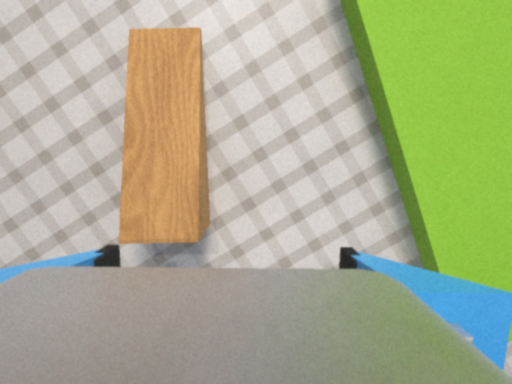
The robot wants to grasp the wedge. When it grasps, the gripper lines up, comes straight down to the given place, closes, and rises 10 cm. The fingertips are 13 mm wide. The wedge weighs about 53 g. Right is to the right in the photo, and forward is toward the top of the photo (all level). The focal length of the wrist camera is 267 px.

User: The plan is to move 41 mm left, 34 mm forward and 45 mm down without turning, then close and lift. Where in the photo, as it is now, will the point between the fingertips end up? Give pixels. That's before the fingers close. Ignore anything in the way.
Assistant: (165, 176)

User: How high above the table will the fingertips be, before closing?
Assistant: 10 mm

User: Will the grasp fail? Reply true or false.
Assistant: false
